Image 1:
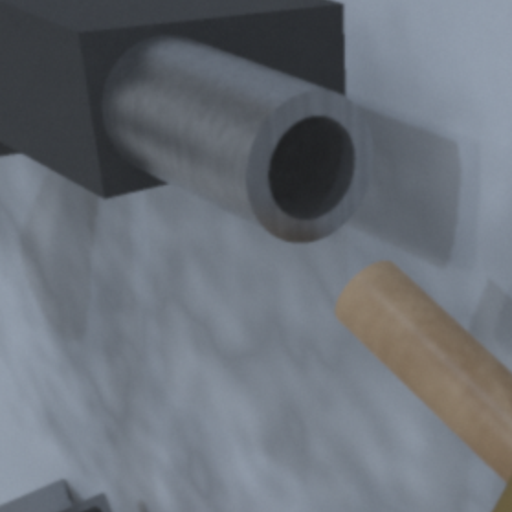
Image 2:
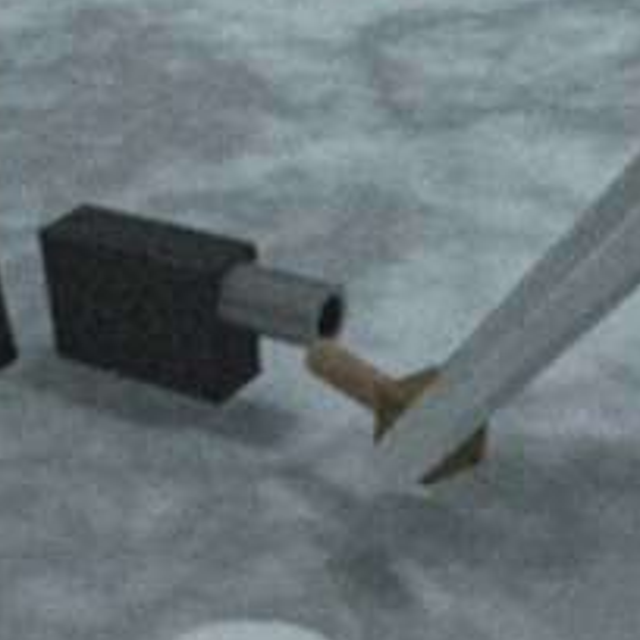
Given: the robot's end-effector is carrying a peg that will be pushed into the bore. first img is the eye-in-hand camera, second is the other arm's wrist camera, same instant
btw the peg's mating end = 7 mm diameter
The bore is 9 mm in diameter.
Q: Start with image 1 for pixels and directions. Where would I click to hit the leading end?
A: [367, 291]

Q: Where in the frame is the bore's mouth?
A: [313, 168]

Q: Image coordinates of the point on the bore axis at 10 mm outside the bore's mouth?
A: [395, 204]

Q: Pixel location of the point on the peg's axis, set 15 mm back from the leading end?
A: [483, 402]

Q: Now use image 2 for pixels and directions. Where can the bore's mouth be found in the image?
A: [329, 318]

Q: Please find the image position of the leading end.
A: [320, 356]

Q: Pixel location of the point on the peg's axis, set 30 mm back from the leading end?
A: [430, 425]

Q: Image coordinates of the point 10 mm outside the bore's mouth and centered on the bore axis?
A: [376, 330]

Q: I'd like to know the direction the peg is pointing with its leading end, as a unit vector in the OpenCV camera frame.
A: [-0.57, -0.53, 0.63]

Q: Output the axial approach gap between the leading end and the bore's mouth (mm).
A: 4 mm

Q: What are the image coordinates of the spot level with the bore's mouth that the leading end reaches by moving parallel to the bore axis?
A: [299, 350]

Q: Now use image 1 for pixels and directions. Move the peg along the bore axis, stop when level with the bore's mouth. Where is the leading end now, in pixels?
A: [335, 275]

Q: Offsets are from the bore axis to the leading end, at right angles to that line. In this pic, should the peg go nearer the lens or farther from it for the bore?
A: Nearer

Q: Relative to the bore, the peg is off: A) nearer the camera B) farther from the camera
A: B

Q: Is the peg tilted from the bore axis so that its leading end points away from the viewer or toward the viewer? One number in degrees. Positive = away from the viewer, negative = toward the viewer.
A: -13.0

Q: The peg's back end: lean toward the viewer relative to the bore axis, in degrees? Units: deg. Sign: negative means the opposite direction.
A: -13.0

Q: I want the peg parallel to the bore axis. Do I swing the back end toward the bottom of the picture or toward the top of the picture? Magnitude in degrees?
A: up, 15.5°

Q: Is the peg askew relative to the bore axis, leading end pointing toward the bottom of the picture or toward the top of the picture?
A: up

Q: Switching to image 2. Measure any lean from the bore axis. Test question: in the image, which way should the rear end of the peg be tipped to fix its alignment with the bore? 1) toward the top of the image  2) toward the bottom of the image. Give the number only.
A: 1

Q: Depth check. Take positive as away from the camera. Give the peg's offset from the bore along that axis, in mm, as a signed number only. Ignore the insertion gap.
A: -8

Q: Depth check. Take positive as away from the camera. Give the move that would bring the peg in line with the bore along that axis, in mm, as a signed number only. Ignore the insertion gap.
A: +8
